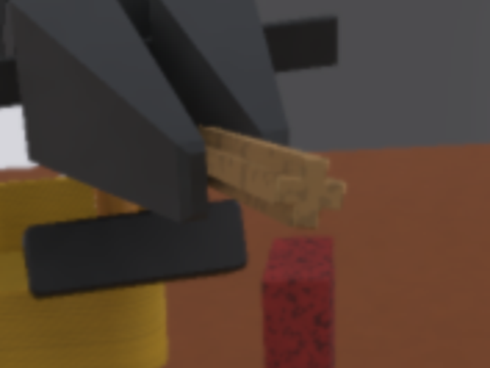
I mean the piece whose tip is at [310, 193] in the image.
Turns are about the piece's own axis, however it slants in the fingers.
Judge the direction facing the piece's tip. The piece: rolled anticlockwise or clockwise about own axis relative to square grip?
clockwise

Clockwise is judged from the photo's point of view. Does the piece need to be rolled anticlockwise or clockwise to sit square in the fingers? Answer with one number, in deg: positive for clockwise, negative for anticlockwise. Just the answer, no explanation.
-13
